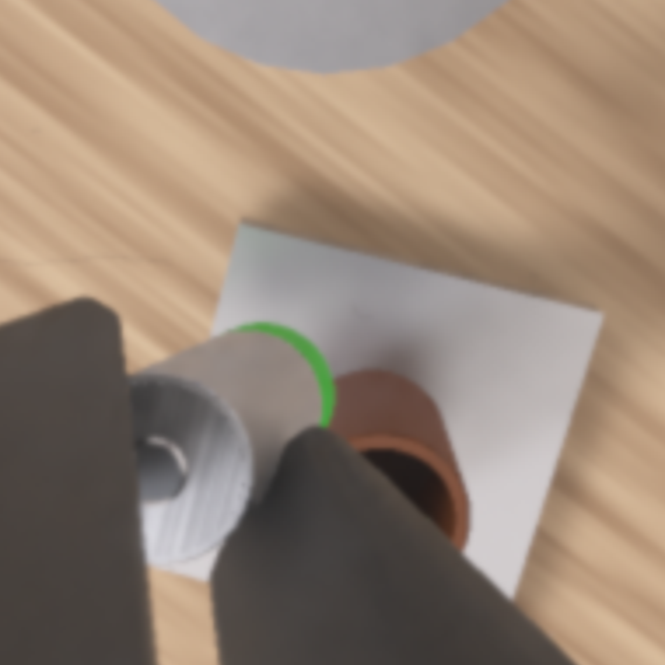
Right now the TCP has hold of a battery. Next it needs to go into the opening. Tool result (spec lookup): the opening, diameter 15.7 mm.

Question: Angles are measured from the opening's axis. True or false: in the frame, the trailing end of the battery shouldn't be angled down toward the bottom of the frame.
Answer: False

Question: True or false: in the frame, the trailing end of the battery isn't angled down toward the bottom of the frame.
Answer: True

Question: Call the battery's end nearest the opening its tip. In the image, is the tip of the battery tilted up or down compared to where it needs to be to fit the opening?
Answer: down

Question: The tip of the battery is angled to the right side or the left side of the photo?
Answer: It is angled to the right side.

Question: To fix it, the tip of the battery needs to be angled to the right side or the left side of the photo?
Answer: It needs to be angled to the left side.

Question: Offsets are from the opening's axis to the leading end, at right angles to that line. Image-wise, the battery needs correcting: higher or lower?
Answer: Lower

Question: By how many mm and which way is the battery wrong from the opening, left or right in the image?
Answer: 12.5 mm left
